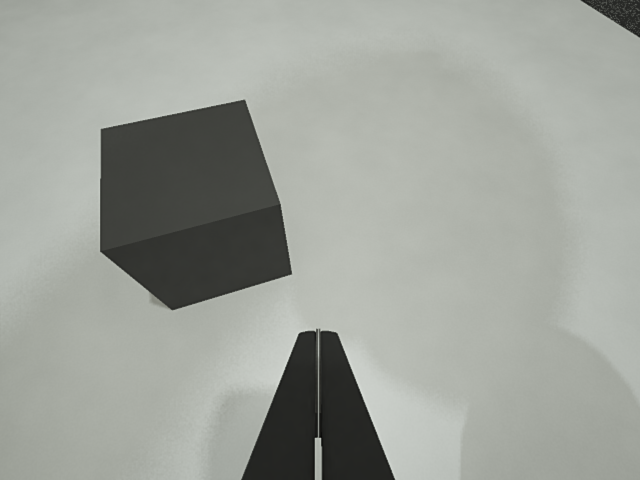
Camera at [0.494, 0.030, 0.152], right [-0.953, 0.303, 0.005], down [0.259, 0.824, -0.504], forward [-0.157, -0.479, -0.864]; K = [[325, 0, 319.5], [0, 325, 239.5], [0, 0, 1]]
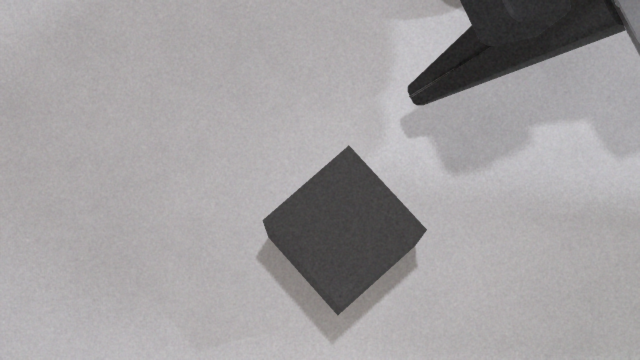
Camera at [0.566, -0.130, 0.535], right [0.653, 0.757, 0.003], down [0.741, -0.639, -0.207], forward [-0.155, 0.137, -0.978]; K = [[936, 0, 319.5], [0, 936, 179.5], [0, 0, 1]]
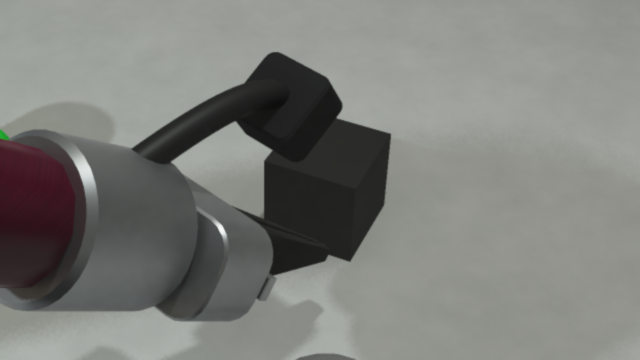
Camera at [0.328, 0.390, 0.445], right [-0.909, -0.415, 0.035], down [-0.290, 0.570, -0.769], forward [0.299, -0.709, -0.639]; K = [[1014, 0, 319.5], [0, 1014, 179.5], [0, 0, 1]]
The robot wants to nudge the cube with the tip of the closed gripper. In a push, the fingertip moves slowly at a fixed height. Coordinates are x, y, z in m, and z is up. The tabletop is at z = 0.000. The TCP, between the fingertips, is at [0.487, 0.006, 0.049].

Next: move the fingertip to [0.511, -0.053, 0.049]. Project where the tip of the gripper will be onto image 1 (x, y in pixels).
[214, 210]

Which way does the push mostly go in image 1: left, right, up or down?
up

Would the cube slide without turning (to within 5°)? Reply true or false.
true
